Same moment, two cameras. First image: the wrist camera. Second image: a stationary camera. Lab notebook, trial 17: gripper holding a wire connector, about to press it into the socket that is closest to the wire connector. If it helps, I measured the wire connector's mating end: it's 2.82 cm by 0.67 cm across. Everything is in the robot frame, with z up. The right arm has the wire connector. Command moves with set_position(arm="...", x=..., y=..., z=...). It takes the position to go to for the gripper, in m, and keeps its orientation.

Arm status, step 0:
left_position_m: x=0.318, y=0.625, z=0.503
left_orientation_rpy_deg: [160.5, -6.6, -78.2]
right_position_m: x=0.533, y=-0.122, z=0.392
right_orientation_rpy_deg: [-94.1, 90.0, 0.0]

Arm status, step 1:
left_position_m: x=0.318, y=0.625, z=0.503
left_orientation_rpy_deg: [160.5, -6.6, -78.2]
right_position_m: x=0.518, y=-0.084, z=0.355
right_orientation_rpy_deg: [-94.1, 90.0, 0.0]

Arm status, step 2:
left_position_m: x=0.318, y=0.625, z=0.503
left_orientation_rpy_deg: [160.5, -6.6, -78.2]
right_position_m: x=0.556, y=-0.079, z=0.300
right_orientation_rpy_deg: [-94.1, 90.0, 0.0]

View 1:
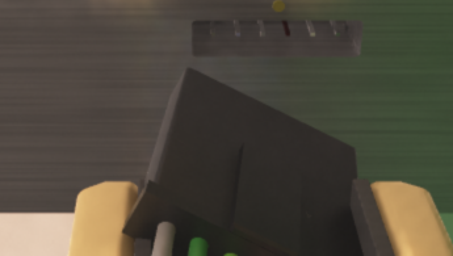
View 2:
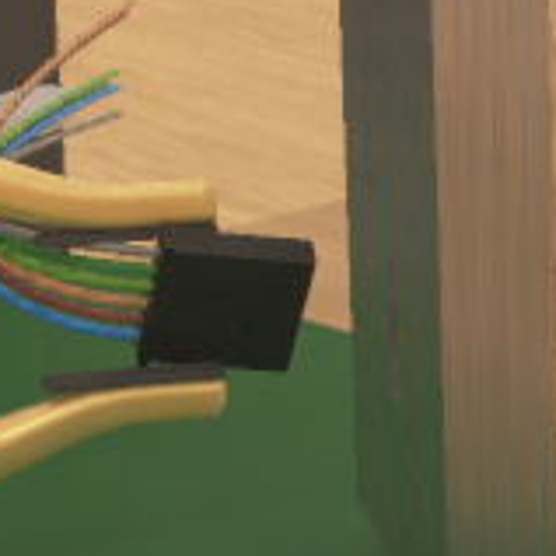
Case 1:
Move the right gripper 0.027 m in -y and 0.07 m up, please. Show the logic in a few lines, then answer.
Now at x=0.556, y=-0.079, z=0.300
Move by x=0.000, y=-0.027, z=0.070
x: 0.556 + 0.000 = 0.556
y: -0.079 - 0.027 = -0.106
z: 0.300 + 0.070 = 0.370
=> set_position(arm="right", x=0.556, y=-0.106, z=0.370)
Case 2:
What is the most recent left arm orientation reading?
[160.5, -6.6, -78.2]
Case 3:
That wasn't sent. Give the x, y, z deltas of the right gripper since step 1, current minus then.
x=0.038, y=0.005, z=-0.055
